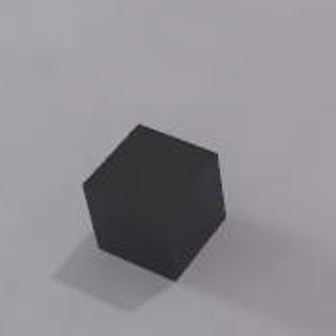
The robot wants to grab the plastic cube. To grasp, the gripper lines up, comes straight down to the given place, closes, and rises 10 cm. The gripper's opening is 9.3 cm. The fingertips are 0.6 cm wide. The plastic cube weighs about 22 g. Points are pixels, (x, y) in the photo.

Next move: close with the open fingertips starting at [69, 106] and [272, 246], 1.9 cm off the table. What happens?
It's held firmly, and lifts cleanly.
